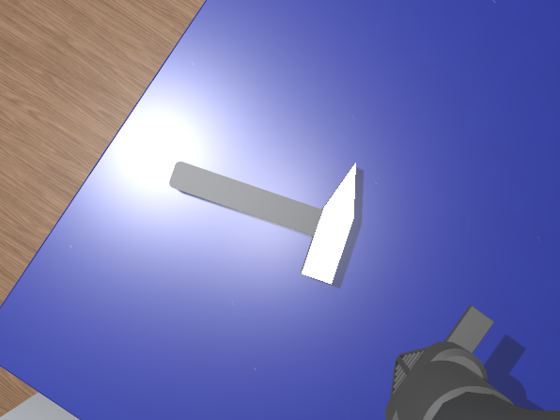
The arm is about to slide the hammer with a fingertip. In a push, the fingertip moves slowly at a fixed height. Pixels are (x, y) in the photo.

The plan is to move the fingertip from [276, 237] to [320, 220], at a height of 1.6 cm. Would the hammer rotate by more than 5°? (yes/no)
yes
